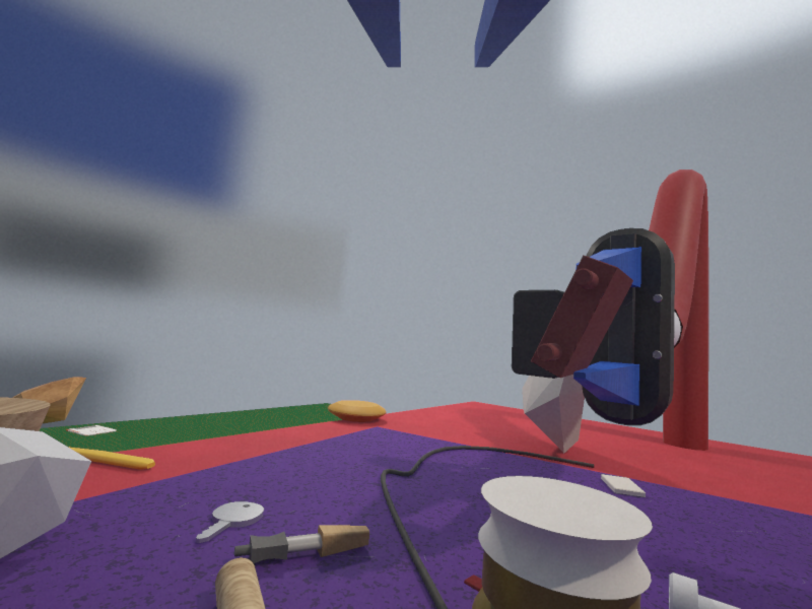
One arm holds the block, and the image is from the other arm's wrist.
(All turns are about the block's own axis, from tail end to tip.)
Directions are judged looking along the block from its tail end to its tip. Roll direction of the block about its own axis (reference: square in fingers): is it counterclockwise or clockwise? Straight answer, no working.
Counterclockwise
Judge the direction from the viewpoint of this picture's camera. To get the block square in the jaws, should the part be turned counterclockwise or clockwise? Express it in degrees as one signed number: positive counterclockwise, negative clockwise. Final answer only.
24
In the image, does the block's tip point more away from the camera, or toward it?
Toward
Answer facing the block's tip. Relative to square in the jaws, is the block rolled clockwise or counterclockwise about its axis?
Clockwise
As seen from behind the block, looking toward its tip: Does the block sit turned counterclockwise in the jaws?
Yes
